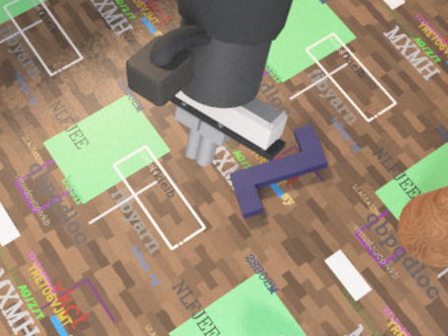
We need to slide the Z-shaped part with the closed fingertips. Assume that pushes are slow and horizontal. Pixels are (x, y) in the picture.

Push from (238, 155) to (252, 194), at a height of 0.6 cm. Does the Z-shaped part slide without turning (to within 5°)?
No
